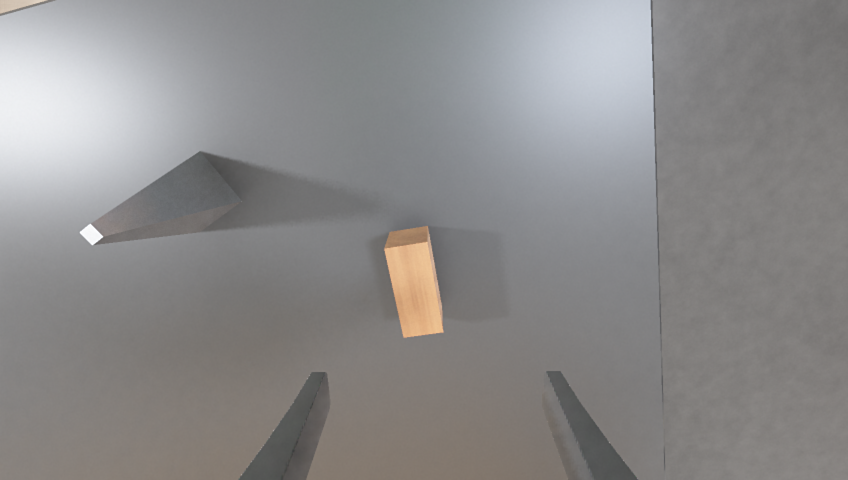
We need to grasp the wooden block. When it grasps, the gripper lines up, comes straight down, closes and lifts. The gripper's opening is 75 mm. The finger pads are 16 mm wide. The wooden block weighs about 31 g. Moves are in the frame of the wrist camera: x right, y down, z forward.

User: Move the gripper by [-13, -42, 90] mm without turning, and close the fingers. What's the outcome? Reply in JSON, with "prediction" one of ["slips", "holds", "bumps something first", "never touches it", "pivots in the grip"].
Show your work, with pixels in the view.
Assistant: Open fingertips: [343, 256] and [473, 255]
Their height above the table: 37 mm
Way in: clear.
Between the pads: nothing. They close 5 mm short of it.
Answer: {"prediction": "never touches it"}
